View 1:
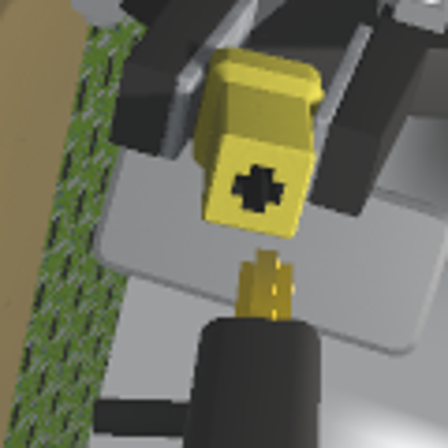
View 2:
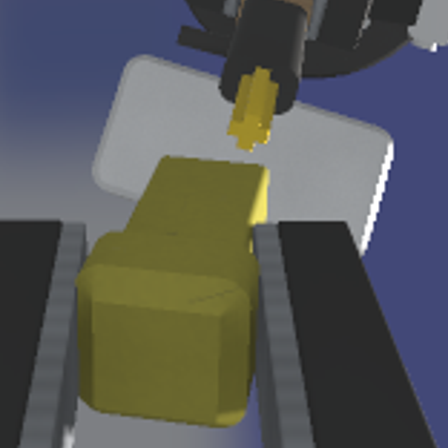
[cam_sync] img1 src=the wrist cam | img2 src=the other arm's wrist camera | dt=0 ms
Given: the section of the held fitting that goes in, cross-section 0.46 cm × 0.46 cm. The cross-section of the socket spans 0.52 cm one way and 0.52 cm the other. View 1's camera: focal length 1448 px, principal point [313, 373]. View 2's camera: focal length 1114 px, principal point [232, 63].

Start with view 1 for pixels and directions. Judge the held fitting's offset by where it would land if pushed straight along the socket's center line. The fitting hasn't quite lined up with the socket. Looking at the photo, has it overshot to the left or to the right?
It has overshot to the right.
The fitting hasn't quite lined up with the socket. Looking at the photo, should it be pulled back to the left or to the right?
It should be pulled back to the left.
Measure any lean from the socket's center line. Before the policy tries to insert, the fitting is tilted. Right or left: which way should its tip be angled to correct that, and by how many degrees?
Left, 3 degrees
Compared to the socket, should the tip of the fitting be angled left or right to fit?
Left.
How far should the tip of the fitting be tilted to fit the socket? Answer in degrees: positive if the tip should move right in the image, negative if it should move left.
-3°
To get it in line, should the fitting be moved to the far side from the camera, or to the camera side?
To the far side from the camera, 2.4 mm.
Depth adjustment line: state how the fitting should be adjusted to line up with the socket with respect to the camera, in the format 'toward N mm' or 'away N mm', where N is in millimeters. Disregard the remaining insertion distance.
away 2.4 mm
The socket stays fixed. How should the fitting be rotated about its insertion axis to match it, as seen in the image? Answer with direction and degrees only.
clockwise 12 degrees
